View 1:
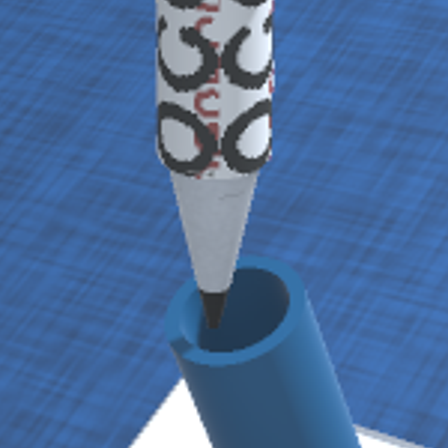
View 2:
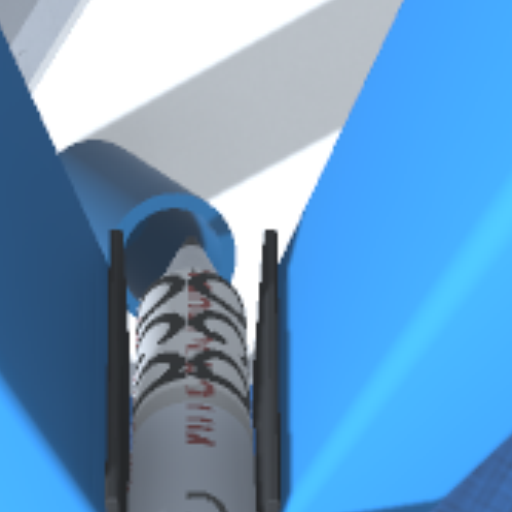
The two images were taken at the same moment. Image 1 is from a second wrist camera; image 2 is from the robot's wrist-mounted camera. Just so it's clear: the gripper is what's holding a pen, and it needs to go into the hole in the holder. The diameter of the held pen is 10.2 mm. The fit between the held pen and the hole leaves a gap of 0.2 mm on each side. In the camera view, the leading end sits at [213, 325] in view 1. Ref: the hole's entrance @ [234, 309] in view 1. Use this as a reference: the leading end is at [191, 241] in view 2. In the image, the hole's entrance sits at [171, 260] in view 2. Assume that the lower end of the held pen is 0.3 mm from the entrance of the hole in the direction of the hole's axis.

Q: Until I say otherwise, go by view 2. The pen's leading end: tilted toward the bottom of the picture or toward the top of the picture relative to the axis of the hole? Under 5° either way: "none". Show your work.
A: Leading end at [191, 241]
50 mm back along its center line: [191, 485]
If it were straight, that would be at [366, 367]
The difference has a component of 114.4 px toward the bottom of the picture
At about 11.98 px/mm, that's 114.4 / 11.98 = 9.5 mm
Its rear end leans asin(9.5 / 50) = 11° that way, so its leading end points toward the top of the picture
Answer: up

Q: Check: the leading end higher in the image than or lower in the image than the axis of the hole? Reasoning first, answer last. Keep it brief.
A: Leading end at [191, 241], hole at [171, 260]
Gap along the axis ≈ 0.3 mm
Pushed straight in, it lands at [190, 240]
Its miss has a component of 18.9 px toward the top of the picture
Scale that way ≈ 9.73 px/mm
Offset = 18.9 / 9.73 = 1.9 mm
Answer: higher

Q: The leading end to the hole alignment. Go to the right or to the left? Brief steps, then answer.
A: Leading end at [191, 241], hole at [171, 260]
Gap along the axis ≈ 0.3 mm
Pushed straight in, it lands at [190, 240]
Its miss has a component of 18.3 px to the right
Scale that way ≈ 9.46 px/mm
Offset = 18.3 / 9.46 = 1.9 mm
Answer: left

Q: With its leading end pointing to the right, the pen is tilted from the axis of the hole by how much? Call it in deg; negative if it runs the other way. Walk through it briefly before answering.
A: Leading end at [191, 241]
50 mm back along its center line: [191, 485]
If it were straight, that would be at [366, 367]
The difference has a component of 161.6 px to the left
At about 11.86 px/mm, that's 161.6 / 11.86 = 13.6 mm
Its rear end leans asin(13.6 / 50) = 16° that way, so its leading end points to the right
Answer: 16
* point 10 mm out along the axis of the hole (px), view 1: [204, 232]
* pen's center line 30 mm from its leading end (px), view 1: [214, 34]
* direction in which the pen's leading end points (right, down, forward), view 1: [0.00, 0.93, 0.36]
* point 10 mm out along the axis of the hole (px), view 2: [199, 282]
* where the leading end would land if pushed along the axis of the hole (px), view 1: [214, 328]
